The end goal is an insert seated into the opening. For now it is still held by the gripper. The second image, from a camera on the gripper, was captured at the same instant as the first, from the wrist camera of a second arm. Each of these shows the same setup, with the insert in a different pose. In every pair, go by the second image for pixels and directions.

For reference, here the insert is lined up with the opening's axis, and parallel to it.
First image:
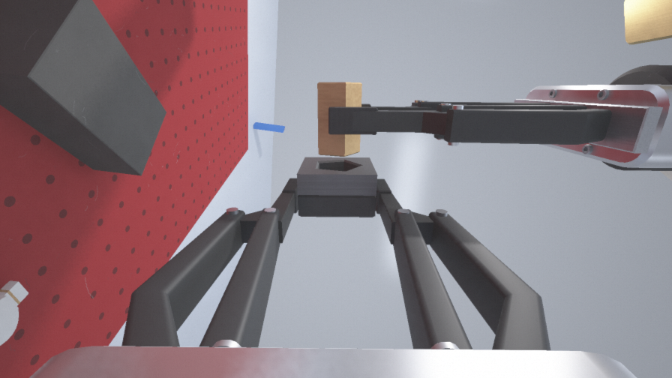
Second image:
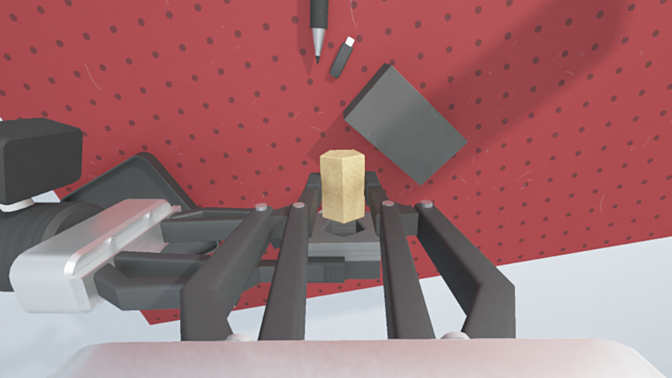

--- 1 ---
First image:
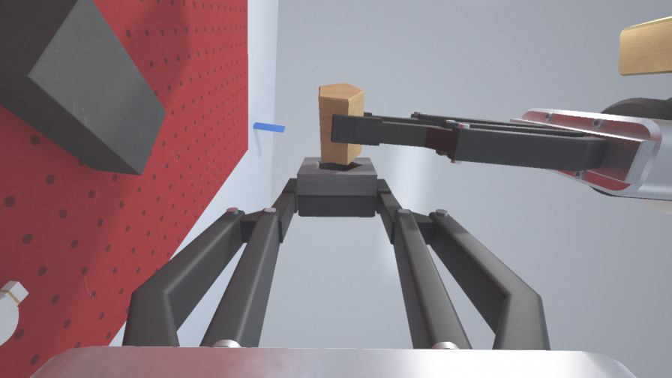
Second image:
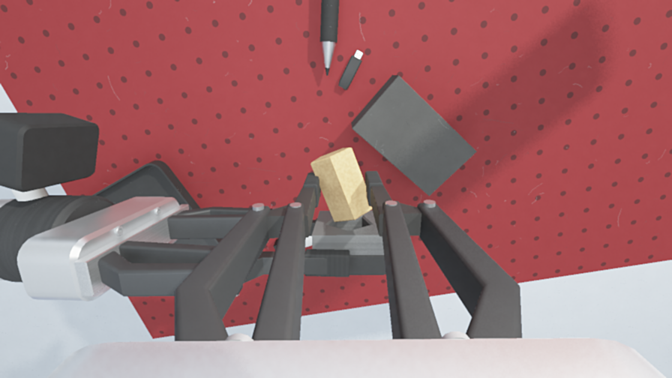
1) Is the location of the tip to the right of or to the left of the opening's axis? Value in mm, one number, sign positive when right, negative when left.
+2.9

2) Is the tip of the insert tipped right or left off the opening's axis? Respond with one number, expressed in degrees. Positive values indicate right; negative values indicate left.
+20.1

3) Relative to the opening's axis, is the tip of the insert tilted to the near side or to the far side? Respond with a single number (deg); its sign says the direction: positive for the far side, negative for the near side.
-0.8

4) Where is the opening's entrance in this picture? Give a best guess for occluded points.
[349, 221]

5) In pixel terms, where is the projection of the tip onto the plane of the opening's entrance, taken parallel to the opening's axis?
[354, 222]

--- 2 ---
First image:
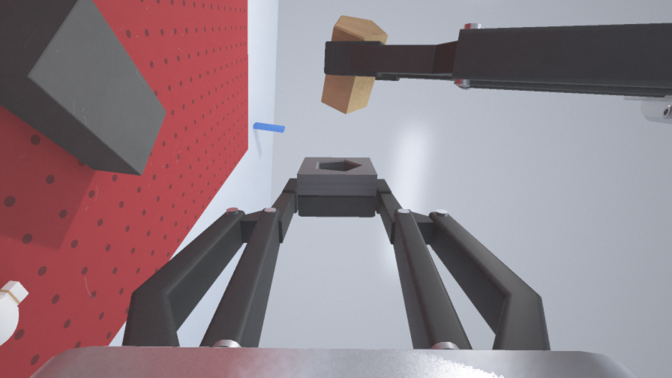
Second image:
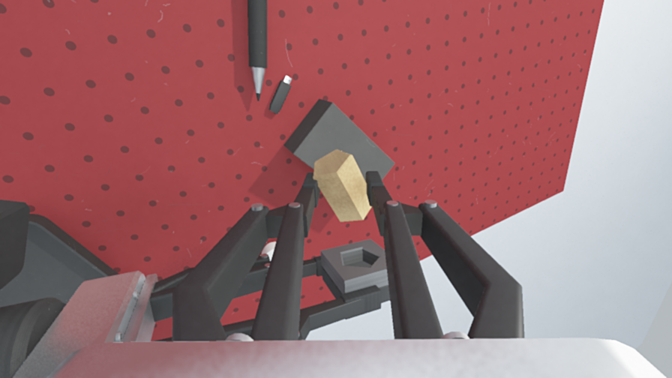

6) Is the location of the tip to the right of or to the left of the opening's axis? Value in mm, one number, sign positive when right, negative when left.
-1.2

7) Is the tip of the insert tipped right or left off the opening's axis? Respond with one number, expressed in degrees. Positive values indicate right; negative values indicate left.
+20.7

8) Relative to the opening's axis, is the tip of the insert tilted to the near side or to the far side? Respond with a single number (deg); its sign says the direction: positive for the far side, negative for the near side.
+23.5

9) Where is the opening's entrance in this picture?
[359, 257]

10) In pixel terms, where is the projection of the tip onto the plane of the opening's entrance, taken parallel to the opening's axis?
[357, 260]
